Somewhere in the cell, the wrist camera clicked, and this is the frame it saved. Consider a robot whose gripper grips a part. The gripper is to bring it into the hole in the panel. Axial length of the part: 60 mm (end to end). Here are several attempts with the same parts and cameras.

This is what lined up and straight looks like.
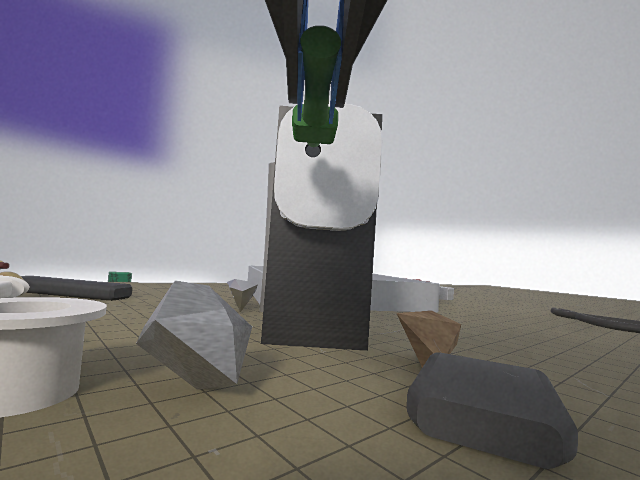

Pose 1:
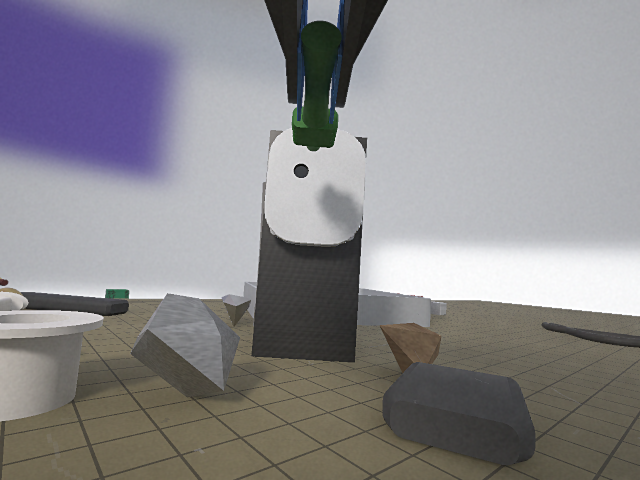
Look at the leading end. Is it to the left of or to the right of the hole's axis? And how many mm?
Right, 4.7 mm
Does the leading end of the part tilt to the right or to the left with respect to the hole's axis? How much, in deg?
0°
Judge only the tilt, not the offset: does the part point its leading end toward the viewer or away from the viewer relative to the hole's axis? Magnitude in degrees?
0°
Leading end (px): x=313, y=144
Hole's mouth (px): x=301, y=170
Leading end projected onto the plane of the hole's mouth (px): x=312, y=162

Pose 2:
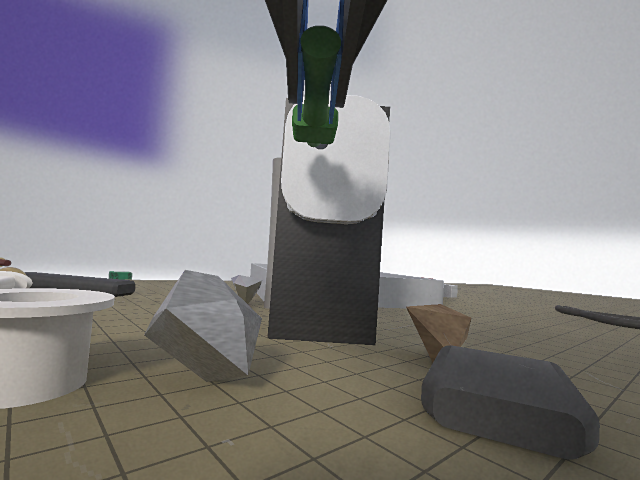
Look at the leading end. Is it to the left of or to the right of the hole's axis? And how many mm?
Left, 2.7 mm
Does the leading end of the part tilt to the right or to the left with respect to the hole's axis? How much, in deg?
0°
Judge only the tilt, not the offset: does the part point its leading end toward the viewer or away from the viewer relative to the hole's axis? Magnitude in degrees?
0°
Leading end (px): x=313, y=140
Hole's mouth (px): x=320, y=141
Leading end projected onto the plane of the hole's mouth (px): x=313, y=148

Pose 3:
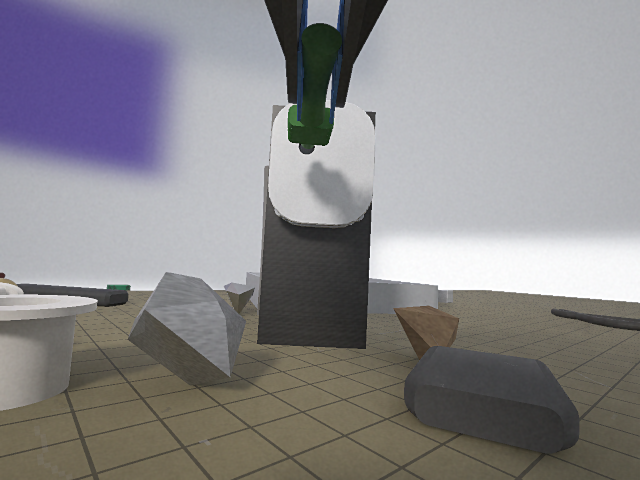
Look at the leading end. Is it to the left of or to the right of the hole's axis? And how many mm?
Right, 0.4 mm
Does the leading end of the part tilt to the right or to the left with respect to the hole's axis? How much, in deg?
Left, 2°
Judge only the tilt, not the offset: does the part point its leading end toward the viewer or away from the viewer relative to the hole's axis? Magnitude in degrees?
0°
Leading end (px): x=307, y=142
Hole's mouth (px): x=306, y=146
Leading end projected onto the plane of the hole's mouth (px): x=307, y=152

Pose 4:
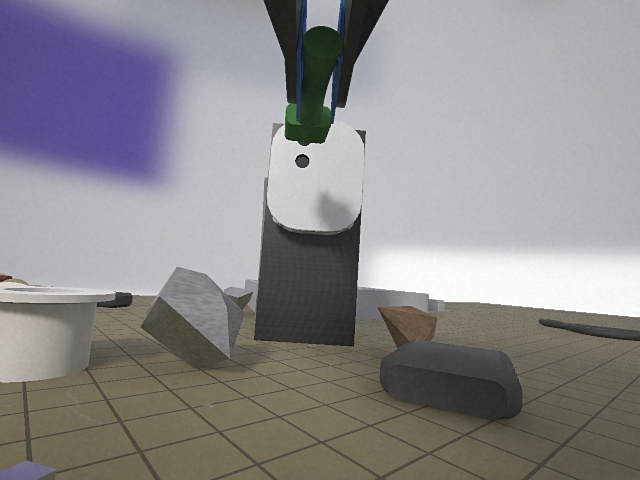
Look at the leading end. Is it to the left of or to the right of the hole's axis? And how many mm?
Right, 0.7 mm
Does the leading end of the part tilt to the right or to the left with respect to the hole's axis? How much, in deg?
Left, 4°
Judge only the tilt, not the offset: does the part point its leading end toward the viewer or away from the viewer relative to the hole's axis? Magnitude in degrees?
Away, 4°
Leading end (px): x=304, y=139
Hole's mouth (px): x=302, y=161
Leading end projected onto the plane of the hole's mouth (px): x=304, y=163

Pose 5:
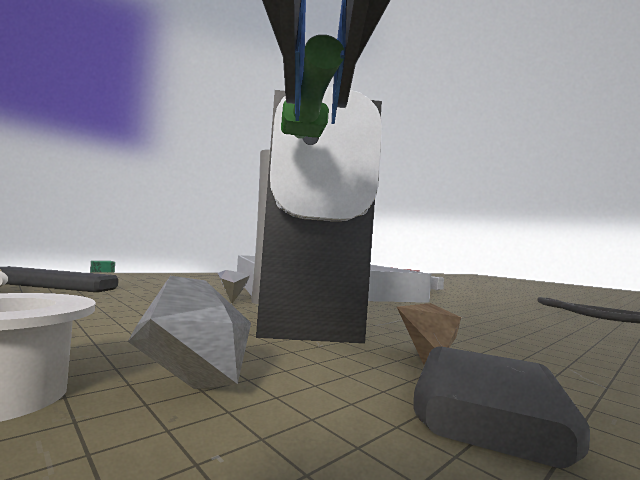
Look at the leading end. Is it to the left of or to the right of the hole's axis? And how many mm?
Left, 4.3 mm
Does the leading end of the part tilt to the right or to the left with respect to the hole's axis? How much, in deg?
Left, 4°
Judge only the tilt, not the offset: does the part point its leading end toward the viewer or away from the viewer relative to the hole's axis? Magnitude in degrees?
Away, 3°
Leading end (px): x=300, y=131
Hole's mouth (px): x=310, y=136
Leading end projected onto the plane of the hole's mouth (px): x=299, y=135
